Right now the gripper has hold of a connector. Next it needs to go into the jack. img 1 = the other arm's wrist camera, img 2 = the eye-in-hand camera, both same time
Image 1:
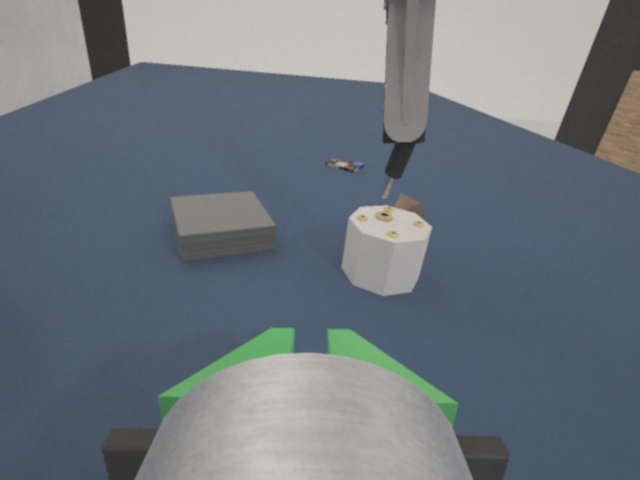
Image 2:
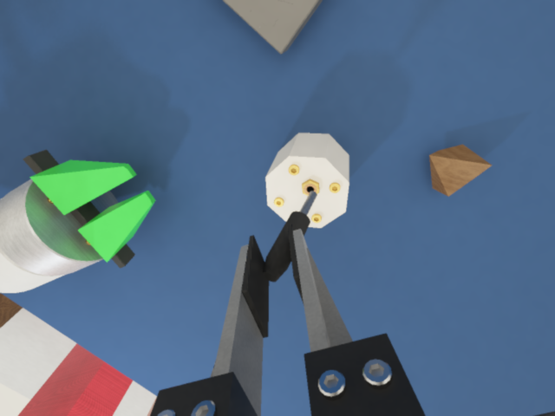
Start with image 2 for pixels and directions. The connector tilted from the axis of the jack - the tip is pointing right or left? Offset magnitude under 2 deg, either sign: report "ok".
Right

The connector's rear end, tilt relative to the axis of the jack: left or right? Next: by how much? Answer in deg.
12 deg left

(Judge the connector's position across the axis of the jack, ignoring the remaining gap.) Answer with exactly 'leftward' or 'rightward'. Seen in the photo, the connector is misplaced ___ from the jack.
rightward

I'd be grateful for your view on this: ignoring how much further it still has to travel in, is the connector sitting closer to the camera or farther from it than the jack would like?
closer

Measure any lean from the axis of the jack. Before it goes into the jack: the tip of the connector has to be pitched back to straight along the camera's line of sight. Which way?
Away from the lens
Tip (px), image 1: (383, 197)
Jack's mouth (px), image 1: (384, 214)
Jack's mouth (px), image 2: (310, 189)
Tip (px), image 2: (313, 193)
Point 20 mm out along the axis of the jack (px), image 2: (305, 210)
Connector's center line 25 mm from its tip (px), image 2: (294, 230)
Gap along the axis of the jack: 9.2 mm
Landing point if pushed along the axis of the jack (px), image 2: (315, 184)
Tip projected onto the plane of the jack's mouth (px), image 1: (380, 211)
